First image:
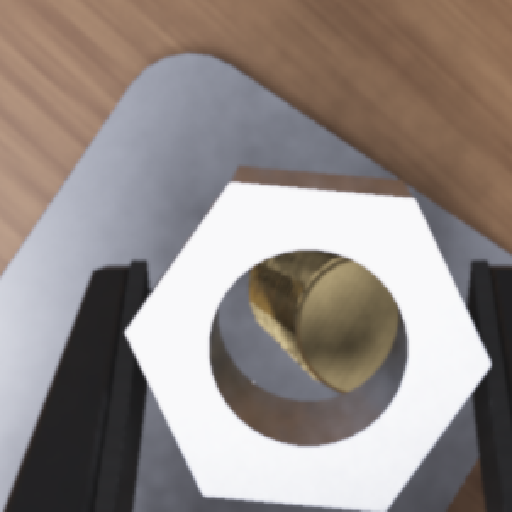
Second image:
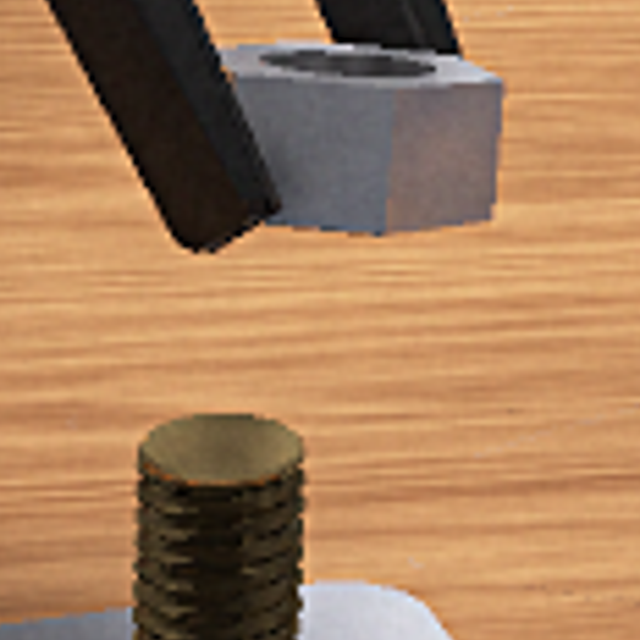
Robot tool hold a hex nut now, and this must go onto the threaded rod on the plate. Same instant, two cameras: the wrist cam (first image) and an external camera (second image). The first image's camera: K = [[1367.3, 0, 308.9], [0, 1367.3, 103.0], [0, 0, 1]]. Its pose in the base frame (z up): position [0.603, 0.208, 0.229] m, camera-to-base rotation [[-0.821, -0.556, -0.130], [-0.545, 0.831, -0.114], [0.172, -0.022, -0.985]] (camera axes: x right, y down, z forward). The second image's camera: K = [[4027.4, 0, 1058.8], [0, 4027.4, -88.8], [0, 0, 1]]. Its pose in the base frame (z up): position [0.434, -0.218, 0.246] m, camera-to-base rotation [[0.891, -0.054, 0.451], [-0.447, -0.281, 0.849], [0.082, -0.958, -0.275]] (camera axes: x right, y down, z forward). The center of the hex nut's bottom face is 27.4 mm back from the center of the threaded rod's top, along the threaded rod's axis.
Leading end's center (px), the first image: (308, 312)
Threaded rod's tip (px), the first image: (366, 326)
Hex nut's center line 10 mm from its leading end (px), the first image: (308, 332)
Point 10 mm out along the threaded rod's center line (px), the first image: (383, 337)
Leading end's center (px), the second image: (337, 207)
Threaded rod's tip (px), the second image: (222, 443)
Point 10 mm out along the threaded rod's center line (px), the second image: (224, 364)
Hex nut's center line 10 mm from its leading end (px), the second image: (344, 123)
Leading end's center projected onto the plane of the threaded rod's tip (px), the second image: (330, 423)
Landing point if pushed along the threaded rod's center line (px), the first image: (273, 286)
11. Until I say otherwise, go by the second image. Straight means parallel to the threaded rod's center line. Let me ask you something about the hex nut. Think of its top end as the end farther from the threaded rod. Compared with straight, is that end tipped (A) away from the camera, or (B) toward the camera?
A
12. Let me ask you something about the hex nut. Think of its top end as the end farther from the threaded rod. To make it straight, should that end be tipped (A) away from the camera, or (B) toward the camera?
B
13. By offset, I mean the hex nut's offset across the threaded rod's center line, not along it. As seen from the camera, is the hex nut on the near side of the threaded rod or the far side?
far
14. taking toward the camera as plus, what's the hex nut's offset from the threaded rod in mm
-6.1 mm
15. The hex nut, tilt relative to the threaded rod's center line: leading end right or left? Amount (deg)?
2° left
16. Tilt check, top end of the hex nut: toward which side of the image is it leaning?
Right
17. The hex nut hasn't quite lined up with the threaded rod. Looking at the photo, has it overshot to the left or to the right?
It has overshot to the right.
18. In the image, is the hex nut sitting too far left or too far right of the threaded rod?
Right
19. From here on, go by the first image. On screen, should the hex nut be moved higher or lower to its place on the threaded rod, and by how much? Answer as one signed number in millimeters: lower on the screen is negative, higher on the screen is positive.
-5.7 mm
